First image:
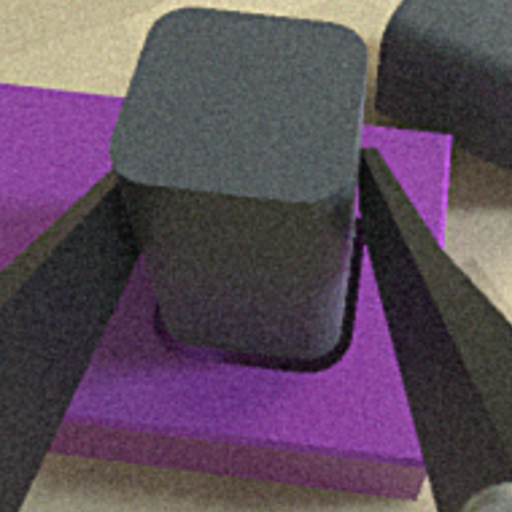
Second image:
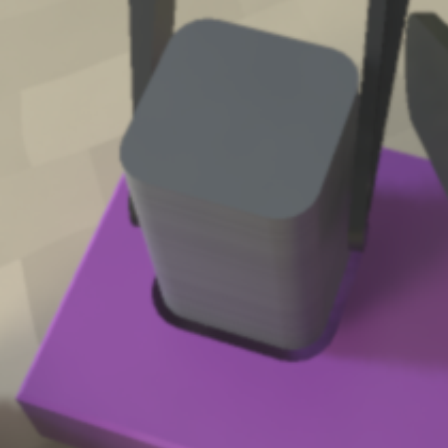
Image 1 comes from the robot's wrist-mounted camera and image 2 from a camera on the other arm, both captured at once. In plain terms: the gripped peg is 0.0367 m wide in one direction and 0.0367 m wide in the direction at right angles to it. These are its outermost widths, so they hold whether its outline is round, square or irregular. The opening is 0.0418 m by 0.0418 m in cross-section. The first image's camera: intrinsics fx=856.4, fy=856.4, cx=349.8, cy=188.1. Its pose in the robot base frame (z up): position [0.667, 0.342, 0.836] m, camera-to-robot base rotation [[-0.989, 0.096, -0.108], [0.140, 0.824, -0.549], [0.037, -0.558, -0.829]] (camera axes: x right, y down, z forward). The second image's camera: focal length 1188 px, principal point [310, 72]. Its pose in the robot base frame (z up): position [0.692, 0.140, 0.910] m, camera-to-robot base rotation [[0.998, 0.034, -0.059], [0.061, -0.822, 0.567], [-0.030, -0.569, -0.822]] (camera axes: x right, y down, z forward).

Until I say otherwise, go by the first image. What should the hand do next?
It's lined up and straight, so slide it straight in.

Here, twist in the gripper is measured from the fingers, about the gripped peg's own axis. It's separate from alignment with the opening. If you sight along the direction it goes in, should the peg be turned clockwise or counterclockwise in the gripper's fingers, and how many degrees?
Counterclockwise, 10 degrees
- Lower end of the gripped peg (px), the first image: [262, 272]
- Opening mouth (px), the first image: [262, 275]
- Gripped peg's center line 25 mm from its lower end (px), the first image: [255, 209]
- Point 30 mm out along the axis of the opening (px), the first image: [255, 198]
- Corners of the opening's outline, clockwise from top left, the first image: [188, 184], [369, 205], [347, 379], [142, 353]
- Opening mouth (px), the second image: [261, 258]
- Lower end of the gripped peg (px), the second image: [261, 256]
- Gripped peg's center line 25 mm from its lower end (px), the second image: [254, 201]
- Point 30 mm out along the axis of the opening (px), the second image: [252, 191]
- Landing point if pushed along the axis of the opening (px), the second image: [262, 258]
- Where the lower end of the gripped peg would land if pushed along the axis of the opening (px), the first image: [262, 274]
